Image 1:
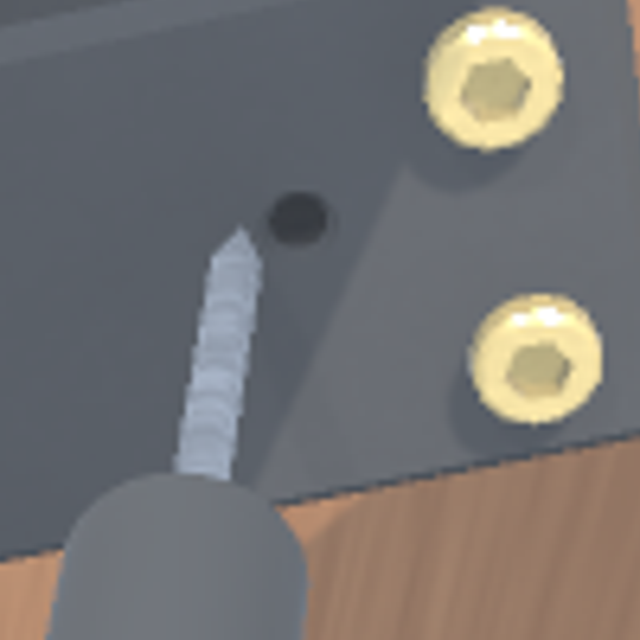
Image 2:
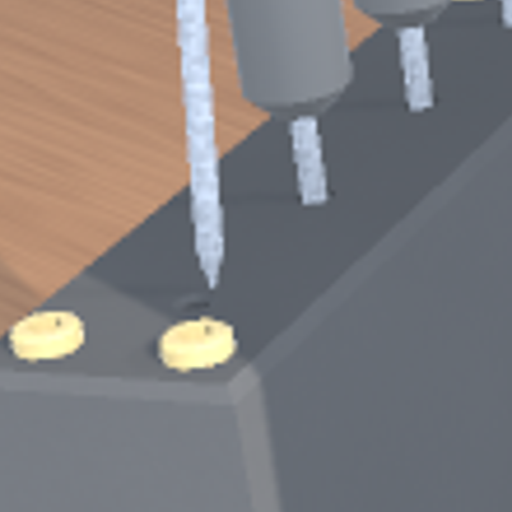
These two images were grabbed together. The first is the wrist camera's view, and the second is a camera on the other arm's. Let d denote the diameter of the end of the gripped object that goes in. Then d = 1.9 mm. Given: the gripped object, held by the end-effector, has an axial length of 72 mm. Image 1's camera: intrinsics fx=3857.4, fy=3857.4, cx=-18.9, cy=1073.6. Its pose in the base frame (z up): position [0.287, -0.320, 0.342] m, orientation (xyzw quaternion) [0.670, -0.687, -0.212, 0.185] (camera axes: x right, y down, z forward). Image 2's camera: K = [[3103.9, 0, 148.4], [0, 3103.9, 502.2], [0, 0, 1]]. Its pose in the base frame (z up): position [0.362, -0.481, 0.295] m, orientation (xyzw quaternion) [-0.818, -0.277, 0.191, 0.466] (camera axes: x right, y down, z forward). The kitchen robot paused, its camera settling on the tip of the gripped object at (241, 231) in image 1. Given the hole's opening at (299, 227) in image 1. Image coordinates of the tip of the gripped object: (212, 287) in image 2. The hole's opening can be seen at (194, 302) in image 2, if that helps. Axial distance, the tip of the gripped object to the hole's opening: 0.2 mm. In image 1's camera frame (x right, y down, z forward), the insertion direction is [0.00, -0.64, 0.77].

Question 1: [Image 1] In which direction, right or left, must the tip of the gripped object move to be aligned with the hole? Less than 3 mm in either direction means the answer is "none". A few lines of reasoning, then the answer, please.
Tip at (241, 231), hole at (299, 227)
Gap along the axis ≈ 0.2 mm
Pushed straight in, it lands at (241, 228)
Its miss has a component of 57.4 px left
Scale that way ≈ 25.79 px/mm
Offset = 57.4 / 25.79 = 2.2 mm
Answer: none

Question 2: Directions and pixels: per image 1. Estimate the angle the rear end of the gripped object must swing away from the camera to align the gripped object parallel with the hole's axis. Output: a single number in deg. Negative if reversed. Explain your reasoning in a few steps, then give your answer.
Tip at (241, 231)
20 mm back along its center line: (197, 499)
If it were straight, that would be at (271, 503)
The difference has a component of 11.6 px towards the camera
At about 24.51 px/mm, that's 11.6 / 24.51 = 0.5 mm
Its rear end leans asin(0.5 / 20) = 1° that way, so its tip points away from the camera
Answer: 1

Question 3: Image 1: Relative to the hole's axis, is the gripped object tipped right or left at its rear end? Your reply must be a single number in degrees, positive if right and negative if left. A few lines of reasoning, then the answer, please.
Tip at (241, 231)
20 mm back along its center line: (197, 499)
If it were straight, that would be at (271, 503)
The difference has a component of 72.2 px left
At about 28.67 px/mm, that's 72.2 / 28.67 = 2.5 mm
Its rear end leans asin(2.5 / 20) = 7° that way, so its tip points right
Answer: -7

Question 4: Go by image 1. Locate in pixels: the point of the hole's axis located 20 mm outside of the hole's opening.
(335, 498)

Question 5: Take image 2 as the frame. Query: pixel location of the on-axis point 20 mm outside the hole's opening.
(146, 37)

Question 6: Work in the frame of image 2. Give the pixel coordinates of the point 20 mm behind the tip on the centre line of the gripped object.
(191, 14)

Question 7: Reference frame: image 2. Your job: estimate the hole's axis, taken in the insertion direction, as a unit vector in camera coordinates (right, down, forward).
[0.17, 0.89, 0.43]

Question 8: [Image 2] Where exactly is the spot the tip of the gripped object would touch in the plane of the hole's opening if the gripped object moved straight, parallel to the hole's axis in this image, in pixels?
(213, 289)

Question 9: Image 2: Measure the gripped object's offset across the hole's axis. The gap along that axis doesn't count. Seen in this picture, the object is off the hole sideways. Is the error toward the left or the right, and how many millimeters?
Toward the right, 1.5 mm

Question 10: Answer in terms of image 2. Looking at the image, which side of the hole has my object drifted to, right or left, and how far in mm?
Right, 1.5 mm

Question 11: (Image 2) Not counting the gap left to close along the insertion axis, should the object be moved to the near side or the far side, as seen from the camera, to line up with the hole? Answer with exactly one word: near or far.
near

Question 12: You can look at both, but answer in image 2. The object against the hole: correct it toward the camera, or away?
toward the camera
